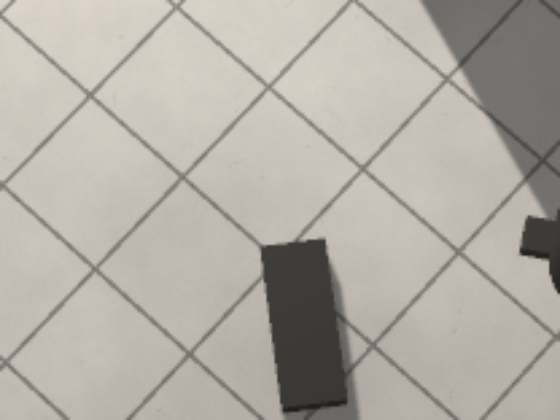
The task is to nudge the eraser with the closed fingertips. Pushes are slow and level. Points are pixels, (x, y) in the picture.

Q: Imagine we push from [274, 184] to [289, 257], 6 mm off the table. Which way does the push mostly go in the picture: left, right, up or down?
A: down

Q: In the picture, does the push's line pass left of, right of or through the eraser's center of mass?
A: Through it

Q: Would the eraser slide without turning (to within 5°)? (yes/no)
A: yes
